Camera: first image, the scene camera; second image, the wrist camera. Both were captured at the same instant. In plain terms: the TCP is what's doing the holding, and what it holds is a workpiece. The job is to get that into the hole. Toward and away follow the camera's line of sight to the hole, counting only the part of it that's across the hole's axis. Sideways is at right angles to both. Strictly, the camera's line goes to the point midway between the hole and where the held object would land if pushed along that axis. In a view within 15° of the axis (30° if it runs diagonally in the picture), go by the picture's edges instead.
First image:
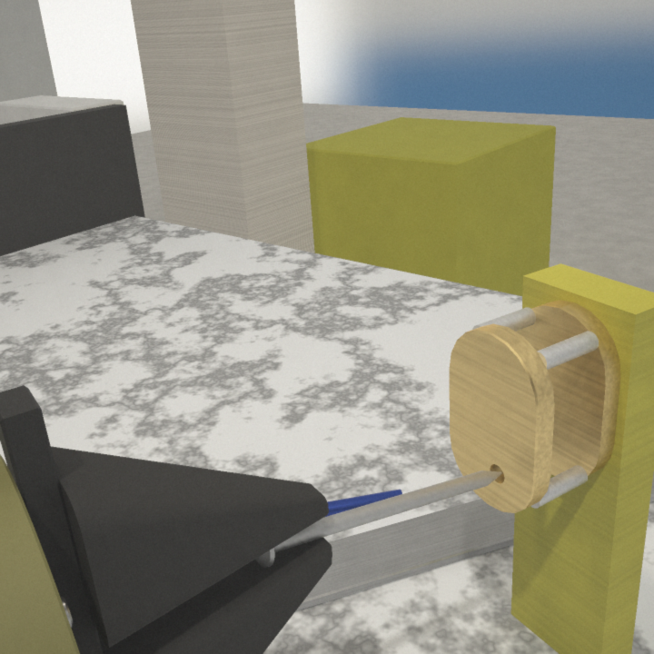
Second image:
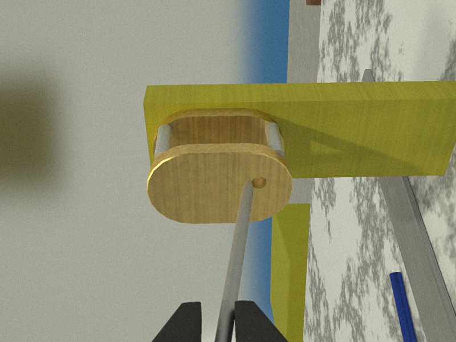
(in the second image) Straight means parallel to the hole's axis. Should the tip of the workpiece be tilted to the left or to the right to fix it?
The tip should be tilted to the left.
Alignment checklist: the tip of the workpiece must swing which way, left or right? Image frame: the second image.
left
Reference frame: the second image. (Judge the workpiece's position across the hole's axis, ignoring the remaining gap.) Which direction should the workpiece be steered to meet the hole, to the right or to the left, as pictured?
It should be steered to the right.
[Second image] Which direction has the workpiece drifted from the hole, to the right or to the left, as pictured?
It has drifted to the left.
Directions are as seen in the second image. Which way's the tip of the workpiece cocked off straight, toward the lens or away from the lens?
Away
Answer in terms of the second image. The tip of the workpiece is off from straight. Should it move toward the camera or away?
toward
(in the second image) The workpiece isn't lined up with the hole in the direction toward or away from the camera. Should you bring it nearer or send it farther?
Farther
